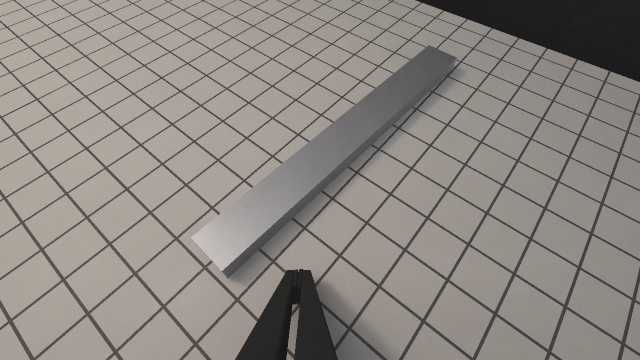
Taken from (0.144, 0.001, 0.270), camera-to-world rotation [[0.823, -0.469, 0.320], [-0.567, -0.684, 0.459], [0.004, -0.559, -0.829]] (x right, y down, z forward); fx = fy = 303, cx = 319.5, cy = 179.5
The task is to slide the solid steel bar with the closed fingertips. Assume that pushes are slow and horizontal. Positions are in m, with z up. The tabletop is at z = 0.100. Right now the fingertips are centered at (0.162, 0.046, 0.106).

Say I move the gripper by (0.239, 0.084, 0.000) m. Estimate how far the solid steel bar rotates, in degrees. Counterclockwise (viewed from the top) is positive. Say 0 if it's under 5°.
0

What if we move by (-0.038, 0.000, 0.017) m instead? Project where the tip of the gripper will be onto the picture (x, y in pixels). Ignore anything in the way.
(224, 315)
